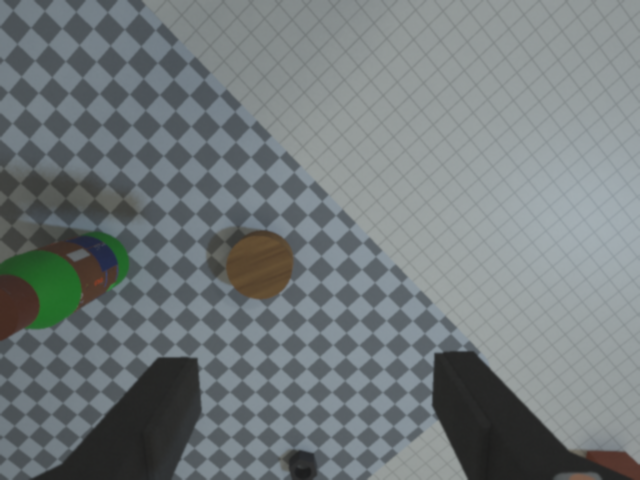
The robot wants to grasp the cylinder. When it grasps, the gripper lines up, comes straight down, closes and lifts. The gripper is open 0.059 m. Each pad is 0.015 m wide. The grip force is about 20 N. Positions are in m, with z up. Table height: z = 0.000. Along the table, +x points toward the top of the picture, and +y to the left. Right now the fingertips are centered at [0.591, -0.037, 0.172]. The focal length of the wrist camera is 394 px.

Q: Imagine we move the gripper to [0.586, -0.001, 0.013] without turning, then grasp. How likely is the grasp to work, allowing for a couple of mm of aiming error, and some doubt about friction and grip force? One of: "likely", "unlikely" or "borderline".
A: likely

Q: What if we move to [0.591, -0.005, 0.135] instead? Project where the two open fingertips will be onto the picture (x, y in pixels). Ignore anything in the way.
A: [139, 324] and [310, 321]

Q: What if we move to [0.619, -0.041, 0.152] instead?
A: [228, 258] and [431, 254]
